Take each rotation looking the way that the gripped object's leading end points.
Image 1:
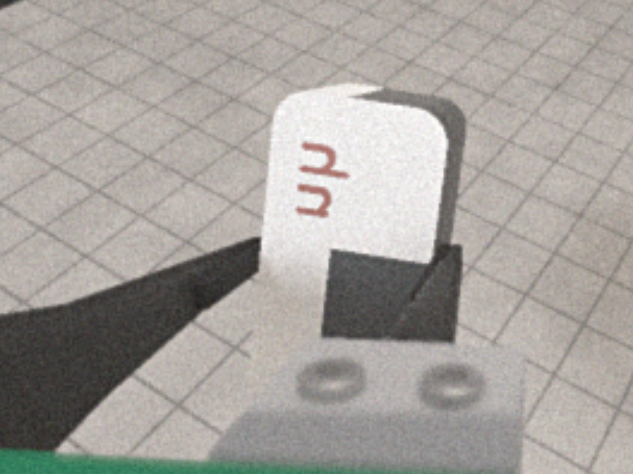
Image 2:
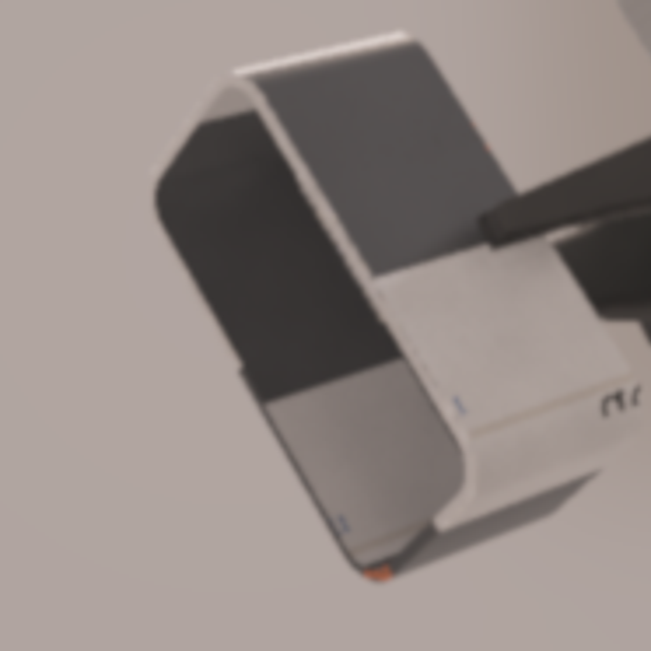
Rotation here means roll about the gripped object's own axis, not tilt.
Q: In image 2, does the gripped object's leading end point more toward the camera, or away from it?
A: toward

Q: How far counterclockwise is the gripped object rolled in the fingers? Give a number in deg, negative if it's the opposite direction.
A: -7

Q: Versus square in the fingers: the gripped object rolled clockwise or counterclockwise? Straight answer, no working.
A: clockwise
